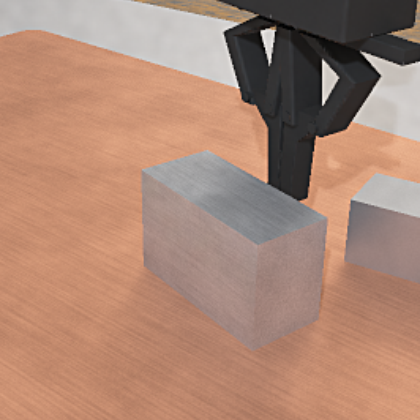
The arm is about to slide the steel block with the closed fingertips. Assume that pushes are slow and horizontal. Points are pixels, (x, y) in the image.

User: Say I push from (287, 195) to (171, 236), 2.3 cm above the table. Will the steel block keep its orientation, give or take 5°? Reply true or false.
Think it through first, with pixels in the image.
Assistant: In the image, it goes mostly left.
The center of mass is at (228, 243).
The push's line passes above the center of mass.
Pushing left, above the center of mass, turns it counterclockwise.
Answer: false
